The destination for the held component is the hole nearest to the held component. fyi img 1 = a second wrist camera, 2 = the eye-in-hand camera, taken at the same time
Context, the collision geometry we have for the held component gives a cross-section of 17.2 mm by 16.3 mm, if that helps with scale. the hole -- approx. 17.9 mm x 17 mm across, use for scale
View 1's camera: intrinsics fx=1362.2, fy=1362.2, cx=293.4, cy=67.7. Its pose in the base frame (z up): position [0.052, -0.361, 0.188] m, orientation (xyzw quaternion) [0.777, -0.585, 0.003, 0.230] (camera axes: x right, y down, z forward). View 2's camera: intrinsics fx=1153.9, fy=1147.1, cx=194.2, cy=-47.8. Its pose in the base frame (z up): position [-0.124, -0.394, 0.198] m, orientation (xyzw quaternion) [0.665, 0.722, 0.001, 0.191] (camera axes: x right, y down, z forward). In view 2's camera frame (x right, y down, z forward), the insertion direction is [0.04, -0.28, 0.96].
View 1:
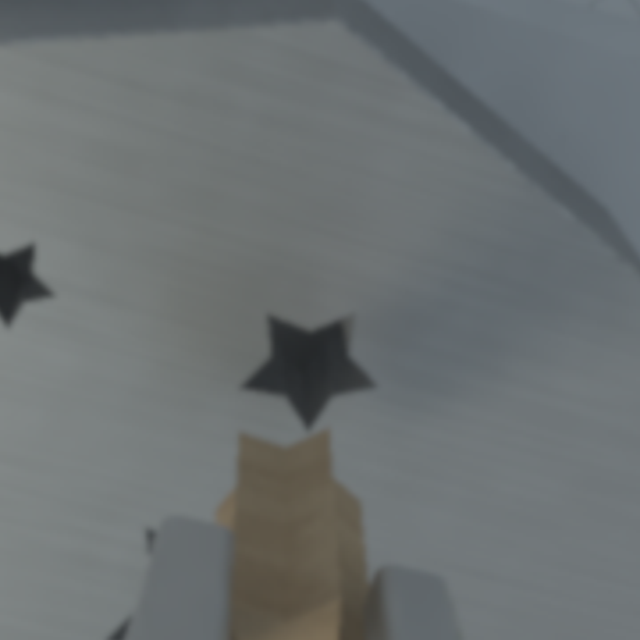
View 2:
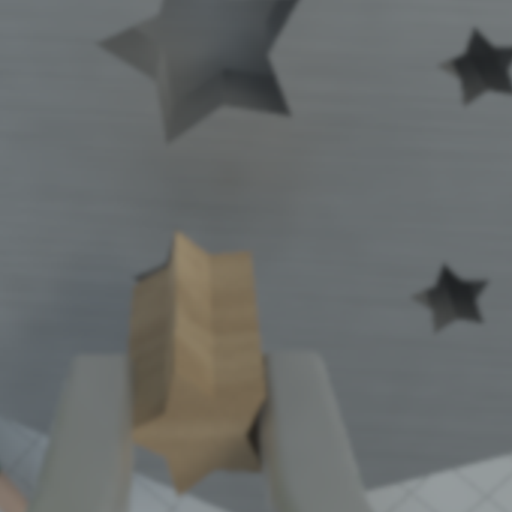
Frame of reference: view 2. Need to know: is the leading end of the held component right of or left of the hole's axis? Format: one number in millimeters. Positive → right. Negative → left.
0.8

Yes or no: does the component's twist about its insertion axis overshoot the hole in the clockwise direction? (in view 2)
No

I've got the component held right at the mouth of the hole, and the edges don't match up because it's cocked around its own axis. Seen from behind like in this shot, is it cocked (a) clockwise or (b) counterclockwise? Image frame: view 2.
b

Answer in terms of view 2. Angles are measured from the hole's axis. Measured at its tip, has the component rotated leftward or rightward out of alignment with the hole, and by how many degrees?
Leftward, 3°

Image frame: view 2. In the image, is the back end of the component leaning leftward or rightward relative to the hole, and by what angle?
Rightward, 3°

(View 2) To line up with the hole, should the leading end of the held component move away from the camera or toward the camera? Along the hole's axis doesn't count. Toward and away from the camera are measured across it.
Away

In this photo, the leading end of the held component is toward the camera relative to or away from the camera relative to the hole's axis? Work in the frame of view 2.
Toward

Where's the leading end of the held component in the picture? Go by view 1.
[287, 484]

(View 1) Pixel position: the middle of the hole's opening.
[309, 367]

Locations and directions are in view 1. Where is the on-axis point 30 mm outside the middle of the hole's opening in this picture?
[327, 510]

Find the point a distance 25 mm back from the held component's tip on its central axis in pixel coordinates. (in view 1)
[288, 627]

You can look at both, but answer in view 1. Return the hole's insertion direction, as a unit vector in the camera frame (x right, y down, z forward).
[-0.05, -0.29, 0.96]

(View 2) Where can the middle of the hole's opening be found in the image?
[192, 282]

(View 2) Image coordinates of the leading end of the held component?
[198, 285]

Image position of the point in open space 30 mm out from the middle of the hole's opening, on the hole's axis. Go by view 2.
[183, 412]

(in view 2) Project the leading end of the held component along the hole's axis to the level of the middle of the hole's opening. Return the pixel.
[201, 234]

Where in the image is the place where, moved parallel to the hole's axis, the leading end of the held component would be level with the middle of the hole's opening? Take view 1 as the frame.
[282, 420]
